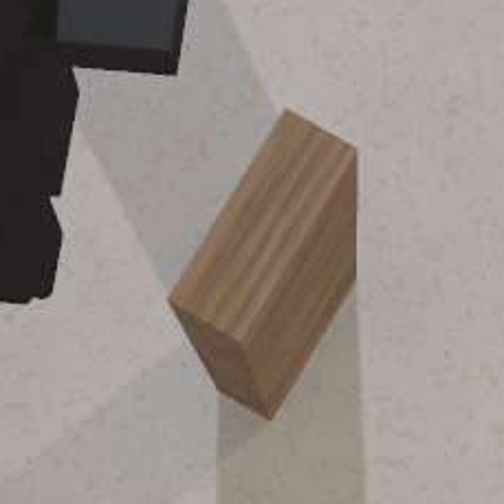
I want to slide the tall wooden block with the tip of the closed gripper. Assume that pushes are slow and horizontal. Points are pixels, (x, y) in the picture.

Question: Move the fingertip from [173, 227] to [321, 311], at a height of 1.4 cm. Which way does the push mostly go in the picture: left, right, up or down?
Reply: right

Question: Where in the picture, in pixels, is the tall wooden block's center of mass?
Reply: [277, 288]

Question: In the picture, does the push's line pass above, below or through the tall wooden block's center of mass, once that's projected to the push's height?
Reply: Above it

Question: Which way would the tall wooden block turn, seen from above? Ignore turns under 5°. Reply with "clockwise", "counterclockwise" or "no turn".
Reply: clockwise
